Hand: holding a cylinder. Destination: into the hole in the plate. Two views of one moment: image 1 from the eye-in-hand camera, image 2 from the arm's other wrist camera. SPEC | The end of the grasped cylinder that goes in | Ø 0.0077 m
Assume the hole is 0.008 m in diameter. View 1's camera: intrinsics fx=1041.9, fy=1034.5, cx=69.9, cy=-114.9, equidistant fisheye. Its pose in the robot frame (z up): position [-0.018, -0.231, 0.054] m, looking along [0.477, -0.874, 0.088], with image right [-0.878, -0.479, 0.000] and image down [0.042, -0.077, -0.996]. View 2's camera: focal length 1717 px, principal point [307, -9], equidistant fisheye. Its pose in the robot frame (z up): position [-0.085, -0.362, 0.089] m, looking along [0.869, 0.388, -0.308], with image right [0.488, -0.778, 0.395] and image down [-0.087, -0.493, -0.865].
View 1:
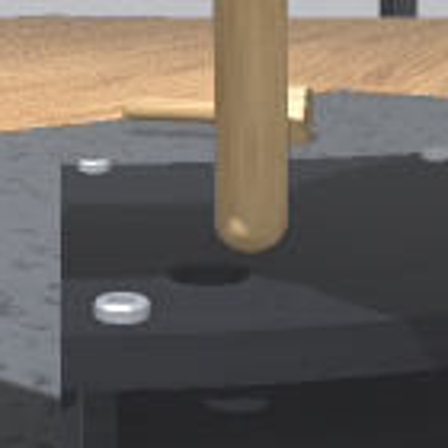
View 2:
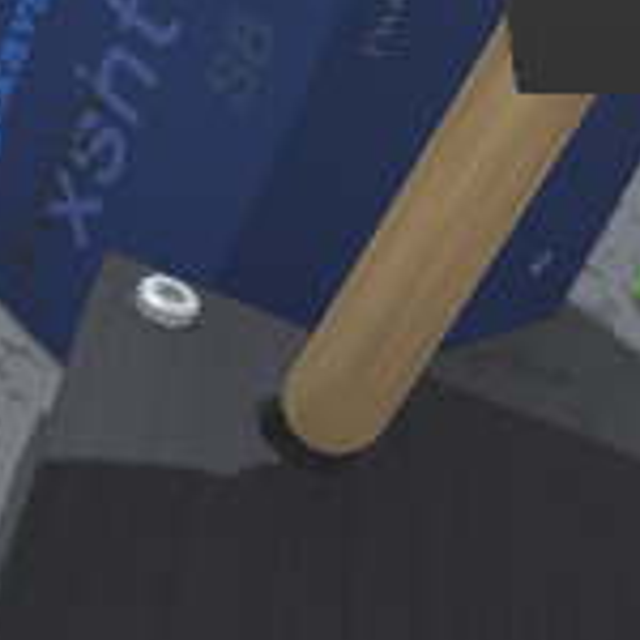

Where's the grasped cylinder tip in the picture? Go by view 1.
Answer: [250, 251]

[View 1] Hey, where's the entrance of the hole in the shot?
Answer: [208, 273]

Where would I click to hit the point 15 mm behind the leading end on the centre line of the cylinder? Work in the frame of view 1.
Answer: [251, 108]

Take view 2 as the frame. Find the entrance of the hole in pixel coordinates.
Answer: [310, 434]

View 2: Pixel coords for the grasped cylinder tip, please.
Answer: [313, 438]

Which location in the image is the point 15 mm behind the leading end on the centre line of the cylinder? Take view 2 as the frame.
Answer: [414, 276]

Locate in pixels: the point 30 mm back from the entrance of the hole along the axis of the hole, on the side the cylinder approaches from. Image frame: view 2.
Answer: [486, 93]

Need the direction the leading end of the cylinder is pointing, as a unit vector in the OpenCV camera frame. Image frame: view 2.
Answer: [-0.46, 0.84, 0.30]

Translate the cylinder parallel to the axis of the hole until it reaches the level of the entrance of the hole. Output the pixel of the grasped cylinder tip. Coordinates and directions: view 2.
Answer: [299, 464]

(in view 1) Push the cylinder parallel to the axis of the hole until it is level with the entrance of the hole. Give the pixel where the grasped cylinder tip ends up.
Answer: [250, 273]

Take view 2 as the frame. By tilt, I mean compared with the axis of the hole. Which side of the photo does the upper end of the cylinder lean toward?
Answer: The right.

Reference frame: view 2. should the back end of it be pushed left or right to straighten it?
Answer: left

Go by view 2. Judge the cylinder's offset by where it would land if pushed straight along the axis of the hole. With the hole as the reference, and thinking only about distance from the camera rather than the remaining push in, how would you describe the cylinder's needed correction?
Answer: Further from the camera

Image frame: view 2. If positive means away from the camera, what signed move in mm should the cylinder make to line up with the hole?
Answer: +4.3 mm

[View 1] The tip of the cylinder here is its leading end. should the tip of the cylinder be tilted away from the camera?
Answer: yes

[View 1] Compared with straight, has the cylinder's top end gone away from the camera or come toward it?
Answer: Away
